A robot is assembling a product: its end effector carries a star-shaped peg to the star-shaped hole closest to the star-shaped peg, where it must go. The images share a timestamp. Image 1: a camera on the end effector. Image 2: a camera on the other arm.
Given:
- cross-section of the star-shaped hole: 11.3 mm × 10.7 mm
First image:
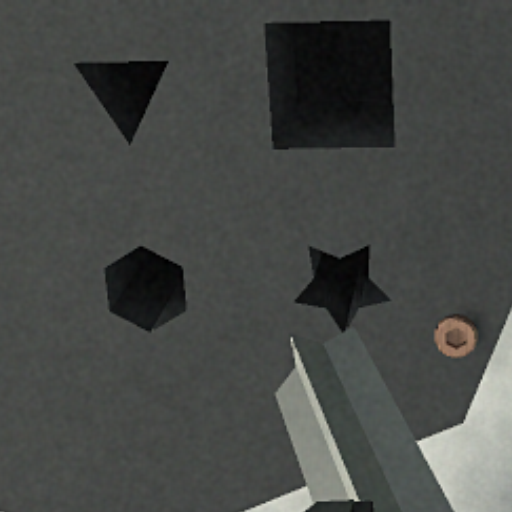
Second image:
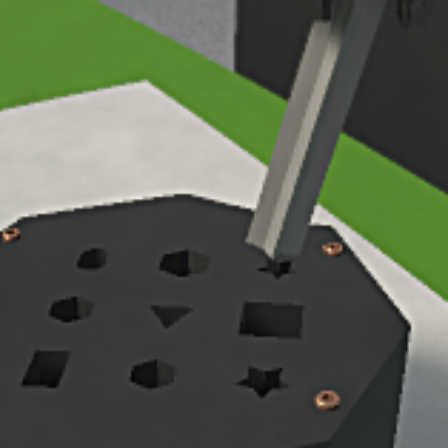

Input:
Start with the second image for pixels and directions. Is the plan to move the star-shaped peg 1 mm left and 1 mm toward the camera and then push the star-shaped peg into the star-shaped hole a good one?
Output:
No. Tilt the star-shaped peg's rear end 13° left, pivoting on its leading end. Then make that move, and guide it straight in.
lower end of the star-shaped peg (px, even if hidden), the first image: (324, 369)
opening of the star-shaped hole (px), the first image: (341, 286)
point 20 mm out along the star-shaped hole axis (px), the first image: (326, 344)
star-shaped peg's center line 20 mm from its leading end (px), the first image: (358, 445)
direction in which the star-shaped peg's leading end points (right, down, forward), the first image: [-0.22, -0.40, 0.89]
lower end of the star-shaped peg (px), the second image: (272, 247)
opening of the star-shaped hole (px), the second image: (263, 380)
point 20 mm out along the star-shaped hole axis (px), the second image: (266, 296)
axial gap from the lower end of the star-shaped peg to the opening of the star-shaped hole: 30 mm
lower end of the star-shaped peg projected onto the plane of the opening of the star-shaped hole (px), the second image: (267, 378)
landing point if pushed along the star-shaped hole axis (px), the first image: (347, 278)
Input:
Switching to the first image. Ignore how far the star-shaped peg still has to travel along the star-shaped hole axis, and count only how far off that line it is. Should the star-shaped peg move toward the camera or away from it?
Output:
away
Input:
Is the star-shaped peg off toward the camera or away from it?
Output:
toward
